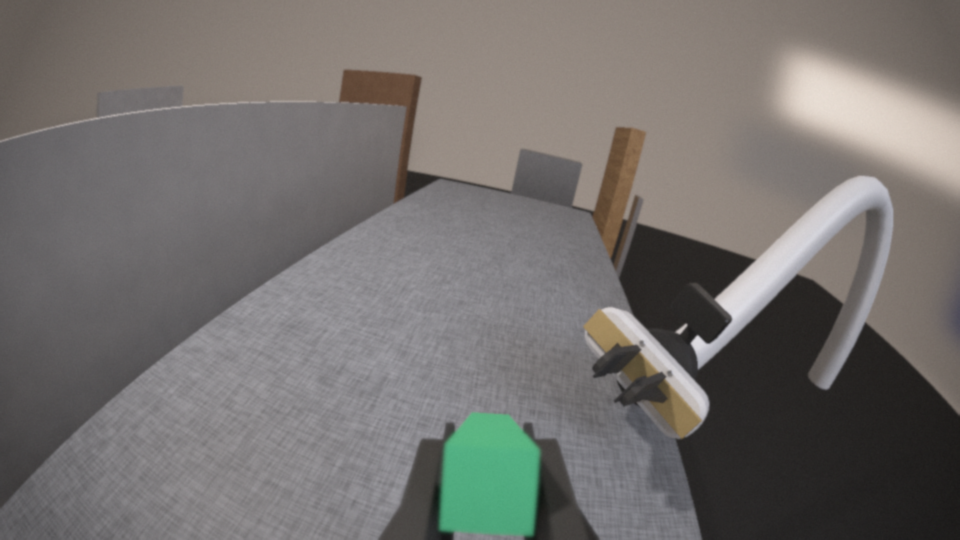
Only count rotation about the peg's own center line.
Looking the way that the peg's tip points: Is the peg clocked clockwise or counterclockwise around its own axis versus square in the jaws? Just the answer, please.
Clockwise

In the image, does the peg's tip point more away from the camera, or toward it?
Away

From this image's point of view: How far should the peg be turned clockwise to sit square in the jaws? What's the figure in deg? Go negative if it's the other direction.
-4
